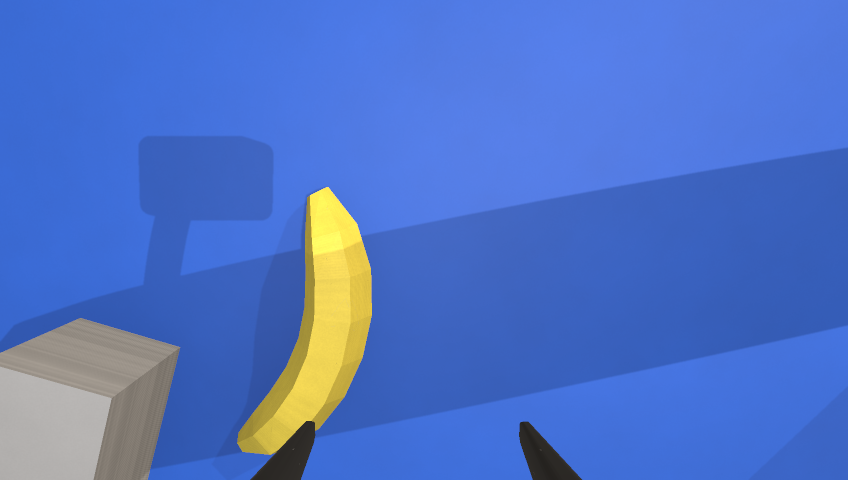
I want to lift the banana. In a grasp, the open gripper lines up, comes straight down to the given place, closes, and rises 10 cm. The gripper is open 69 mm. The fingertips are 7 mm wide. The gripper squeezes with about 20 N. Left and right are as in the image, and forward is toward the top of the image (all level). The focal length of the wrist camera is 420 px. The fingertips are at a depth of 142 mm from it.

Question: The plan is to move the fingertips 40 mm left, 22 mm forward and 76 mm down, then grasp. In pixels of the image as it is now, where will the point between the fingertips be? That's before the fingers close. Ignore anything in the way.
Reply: [339, 298]

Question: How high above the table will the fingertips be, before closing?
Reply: 7 mm

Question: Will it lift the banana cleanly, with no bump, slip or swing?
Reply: Yes

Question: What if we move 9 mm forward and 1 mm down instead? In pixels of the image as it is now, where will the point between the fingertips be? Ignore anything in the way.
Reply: [417, 405]

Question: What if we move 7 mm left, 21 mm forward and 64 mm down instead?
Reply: [402, 308]

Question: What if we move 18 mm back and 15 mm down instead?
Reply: [417, 448]

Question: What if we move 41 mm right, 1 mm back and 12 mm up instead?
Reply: [549, 455]

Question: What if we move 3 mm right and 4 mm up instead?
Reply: [426, 437]

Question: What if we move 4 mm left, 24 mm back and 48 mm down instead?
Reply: [408, 413]
